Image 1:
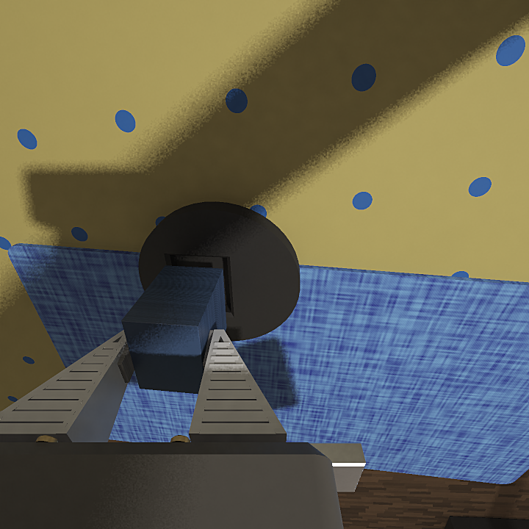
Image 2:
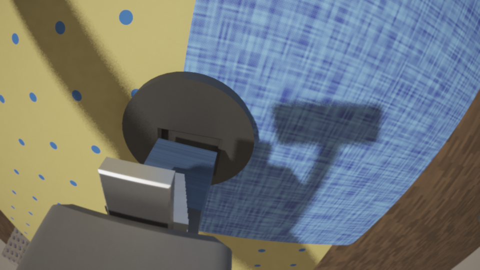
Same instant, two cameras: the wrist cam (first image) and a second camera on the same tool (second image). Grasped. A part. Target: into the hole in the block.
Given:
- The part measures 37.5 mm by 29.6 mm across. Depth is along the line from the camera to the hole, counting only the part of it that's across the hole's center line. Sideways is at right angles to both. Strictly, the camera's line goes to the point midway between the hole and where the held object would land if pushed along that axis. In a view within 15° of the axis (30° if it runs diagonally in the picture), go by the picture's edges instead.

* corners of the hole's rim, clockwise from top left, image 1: (168, 256), (226, 259), (230, 314), (179, 311)
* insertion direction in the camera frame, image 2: [0.02, -0.61, 0.79]
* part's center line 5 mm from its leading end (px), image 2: (183, 167)

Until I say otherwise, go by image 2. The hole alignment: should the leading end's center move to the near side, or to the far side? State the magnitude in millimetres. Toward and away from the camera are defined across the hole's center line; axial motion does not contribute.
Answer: 0 mm
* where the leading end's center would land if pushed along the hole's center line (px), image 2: (188, 153)
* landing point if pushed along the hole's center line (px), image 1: (201, 287)
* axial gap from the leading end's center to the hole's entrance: 8 mm
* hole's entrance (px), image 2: (188, 153)
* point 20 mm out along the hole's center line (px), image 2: (182, 175)
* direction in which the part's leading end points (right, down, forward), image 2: [0.11, -0.60, 0.80]
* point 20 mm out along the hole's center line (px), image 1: (190, 312)
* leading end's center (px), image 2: (186, 161)

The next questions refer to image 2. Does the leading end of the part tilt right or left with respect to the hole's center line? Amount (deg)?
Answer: right, 5°

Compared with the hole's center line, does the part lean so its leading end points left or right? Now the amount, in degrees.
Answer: right, 5°
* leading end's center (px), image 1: (197, 297)
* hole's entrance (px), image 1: (201, 287)
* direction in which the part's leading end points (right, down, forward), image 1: [0.09, -0.46, 0.88]
